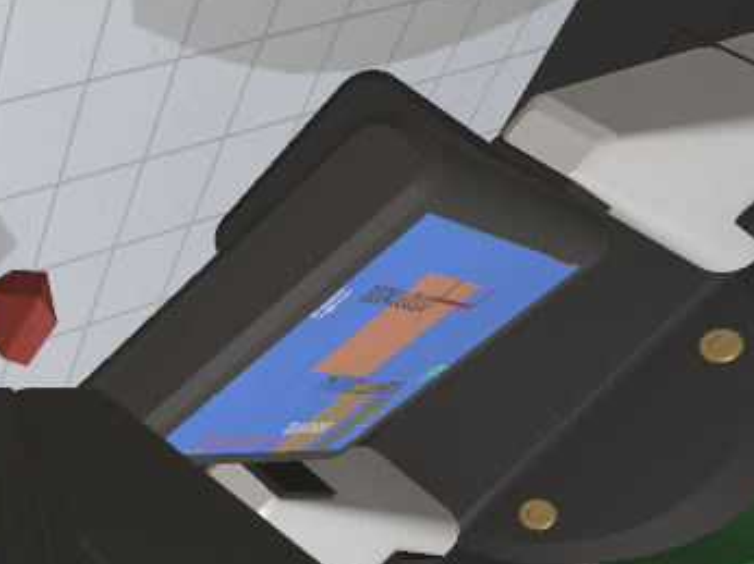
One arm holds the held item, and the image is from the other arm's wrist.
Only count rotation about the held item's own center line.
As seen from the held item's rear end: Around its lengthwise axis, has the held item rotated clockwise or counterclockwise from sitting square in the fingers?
Counterclockwise

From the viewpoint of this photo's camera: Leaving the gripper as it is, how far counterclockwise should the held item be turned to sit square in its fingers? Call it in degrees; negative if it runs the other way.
10

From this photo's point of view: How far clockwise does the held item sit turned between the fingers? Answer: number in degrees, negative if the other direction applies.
10

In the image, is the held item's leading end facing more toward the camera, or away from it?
Toward
